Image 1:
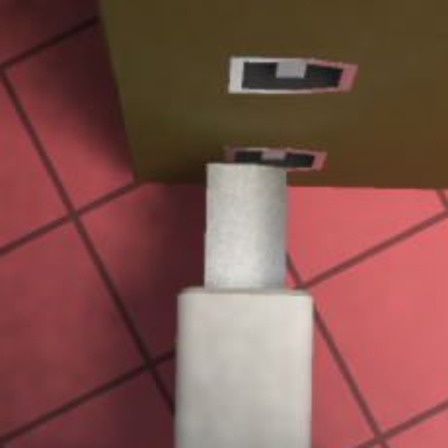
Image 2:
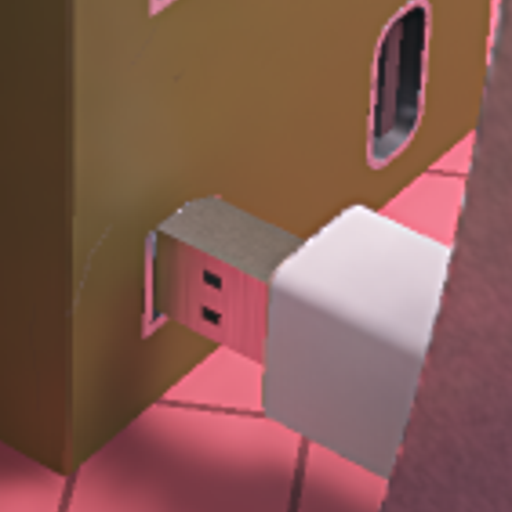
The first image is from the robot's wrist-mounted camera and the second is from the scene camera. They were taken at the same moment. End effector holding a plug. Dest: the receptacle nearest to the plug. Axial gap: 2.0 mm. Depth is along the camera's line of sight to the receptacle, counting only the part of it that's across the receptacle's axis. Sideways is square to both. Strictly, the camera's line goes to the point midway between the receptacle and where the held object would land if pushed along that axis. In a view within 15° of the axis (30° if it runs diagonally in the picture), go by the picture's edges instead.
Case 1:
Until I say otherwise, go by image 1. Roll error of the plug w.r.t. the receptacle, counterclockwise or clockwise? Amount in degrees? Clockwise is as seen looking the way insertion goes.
0.5° clockwise
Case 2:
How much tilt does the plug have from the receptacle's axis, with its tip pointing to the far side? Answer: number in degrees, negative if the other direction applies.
0.0
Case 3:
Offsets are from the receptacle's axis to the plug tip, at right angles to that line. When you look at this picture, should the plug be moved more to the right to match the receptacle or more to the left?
right
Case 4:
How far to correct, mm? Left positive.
-2.6 mm
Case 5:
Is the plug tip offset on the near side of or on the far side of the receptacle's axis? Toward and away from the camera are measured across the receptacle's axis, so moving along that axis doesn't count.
Near side
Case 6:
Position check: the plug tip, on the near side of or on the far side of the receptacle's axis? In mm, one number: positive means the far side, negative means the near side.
-4.3
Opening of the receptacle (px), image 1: (274, 160)
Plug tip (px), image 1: (246, 170)
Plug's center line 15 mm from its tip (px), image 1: (242, 330)
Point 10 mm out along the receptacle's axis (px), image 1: (272, 262)
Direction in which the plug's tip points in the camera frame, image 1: [0.02, -0.99, 0.11]
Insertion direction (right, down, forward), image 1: [0.02, -0.99, 0.11]
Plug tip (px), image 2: (180, 245)
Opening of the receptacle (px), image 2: (181, 259)
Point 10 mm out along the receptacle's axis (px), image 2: (283, 311)
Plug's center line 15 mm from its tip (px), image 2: (340, 324)
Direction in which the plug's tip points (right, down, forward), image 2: [-0.77, -0.32, 0.55]
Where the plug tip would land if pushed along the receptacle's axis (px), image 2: (160, 235)
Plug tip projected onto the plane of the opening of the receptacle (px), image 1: (246, 150)
